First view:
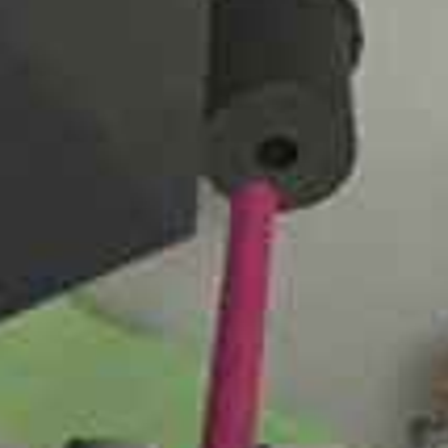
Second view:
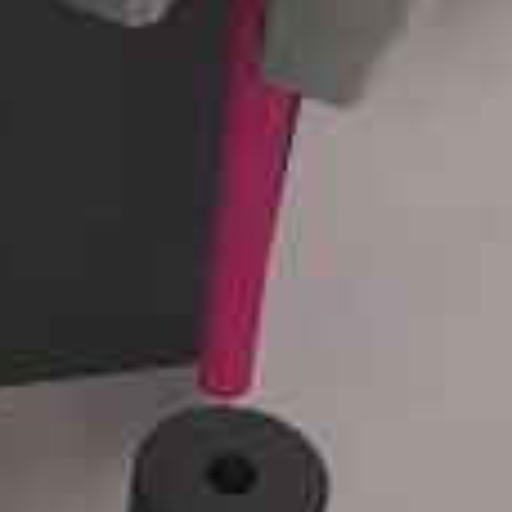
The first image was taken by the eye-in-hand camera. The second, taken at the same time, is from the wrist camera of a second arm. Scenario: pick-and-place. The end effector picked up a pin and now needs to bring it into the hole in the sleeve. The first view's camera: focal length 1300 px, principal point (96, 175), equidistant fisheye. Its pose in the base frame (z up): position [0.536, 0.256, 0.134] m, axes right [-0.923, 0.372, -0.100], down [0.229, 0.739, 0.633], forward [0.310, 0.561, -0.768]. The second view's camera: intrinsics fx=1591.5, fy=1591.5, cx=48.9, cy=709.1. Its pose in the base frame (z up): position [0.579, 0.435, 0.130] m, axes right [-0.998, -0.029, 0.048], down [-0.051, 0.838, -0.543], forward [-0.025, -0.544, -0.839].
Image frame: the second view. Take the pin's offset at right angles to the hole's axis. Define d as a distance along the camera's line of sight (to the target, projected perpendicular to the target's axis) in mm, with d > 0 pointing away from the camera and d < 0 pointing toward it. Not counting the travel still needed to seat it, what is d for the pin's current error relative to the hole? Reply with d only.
1.7
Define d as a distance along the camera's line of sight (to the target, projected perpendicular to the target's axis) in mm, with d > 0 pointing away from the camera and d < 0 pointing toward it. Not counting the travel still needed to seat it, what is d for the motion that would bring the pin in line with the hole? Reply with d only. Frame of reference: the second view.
-1.7
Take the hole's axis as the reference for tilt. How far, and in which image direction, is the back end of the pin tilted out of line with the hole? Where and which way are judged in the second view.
3° to the left
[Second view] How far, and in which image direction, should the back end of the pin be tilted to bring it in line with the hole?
3° to the right
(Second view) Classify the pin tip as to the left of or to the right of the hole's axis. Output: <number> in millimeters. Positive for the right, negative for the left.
-2.3
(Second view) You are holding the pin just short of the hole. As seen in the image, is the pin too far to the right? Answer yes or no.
No
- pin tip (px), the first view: (253, 200)
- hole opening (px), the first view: (277, 154)
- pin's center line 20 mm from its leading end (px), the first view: (239, 340)
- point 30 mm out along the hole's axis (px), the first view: (278, 358)
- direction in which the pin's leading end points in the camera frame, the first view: [0.16, -0.62, 0.77]
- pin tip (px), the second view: (224, 381)
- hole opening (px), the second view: (232, 474)
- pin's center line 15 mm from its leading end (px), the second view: (241, 238)
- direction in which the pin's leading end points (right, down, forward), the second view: [0.00, 0.57, 0.82]
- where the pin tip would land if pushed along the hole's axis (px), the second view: (210, 456)
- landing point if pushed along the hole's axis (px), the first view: (254, 144)
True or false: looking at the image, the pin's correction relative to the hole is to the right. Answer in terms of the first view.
True
